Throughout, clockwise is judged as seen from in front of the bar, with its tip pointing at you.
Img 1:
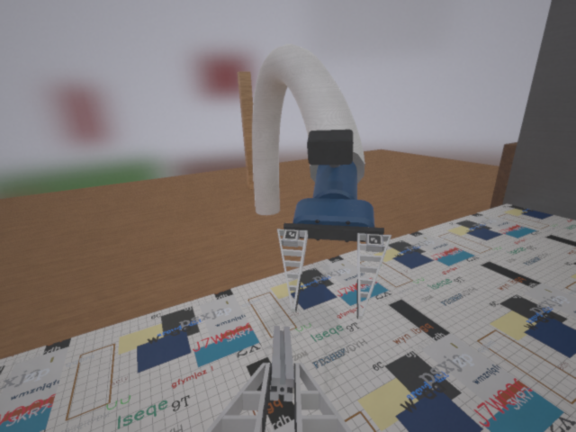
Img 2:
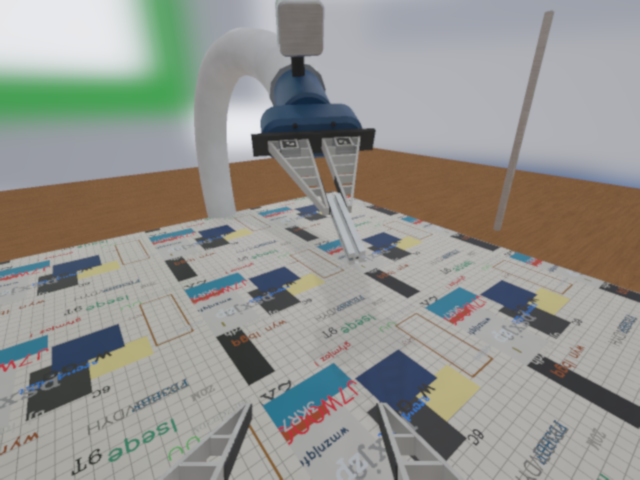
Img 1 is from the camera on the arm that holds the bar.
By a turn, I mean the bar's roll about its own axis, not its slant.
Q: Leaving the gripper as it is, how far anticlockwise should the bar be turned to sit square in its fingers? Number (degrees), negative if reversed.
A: -6

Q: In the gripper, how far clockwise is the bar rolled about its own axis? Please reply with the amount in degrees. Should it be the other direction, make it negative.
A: -6
